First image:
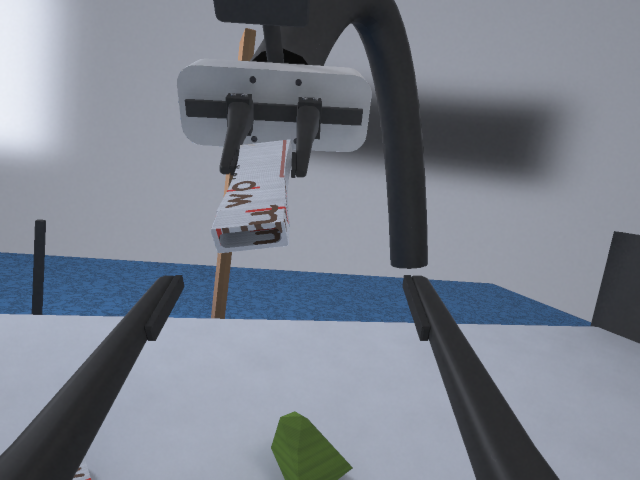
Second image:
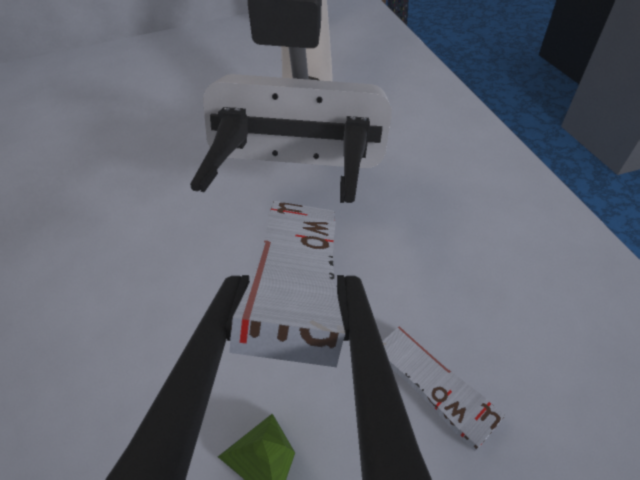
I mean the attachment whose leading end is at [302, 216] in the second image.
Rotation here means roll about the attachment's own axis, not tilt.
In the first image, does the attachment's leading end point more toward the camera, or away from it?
toward
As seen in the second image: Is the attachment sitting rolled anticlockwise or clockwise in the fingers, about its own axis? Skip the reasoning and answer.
clockwise
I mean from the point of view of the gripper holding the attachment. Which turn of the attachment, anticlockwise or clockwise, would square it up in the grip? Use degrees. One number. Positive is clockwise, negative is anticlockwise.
-10
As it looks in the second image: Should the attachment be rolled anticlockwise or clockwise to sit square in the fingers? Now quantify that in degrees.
10° anticlockwise
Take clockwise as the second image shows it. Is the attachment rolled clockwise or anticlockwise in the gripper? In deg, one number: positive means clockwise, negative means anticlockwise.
10
